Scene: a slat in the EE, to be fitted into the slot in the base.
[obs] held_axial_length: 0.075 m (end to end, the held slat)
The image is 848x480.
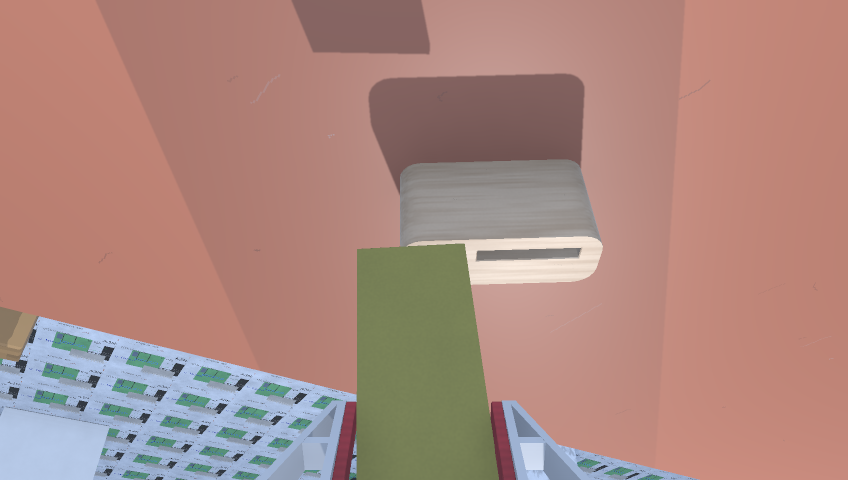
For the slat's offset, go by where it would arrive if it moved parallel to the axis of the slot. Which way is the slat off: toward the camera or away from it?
Toward the camera, 14.8 mm.
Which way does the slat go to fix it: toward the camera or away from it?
Away from the camera, 14.8 mm.
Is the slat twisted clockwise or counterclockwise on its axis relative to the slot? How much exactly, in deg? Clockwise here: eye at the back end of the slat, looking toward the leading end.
1° clockwise
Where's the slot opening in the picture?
[528, 254]
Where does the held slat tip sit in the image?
[411, 249]
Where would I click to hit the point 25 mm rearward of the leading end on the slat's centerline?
[416, 327]
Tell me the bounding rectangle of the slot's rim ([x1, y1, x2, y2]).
[476, 248, 581, 260]
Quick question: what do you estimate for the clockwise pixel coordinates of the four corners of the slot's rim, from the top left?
[477, 251], [581, 248], [578, 257], [476, 260]
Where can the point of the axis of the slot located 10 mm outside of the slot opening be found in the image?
[533, 282]
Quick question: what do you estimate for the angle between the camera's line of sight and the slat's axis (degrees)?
51
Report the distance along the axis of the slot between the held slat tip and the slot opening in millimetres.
5.7 mm
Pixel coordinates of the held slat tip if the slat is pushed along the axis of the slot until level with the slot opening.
[410, 233]
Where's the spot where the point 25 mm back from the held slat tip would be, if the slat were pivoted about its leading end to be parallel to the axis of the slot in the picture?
[412, 327]
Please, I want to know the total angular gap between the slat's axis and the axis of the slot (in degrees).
2
